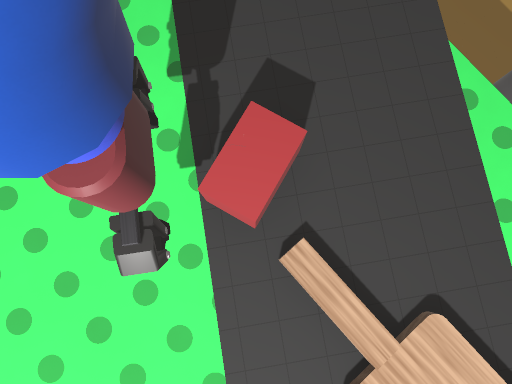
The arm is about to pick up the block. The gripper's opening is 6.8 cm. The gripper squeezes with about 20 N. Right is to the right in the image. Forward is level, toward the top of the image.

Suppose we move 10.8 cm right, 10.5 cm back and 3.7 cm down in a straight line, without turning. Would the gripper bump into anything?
Yes.
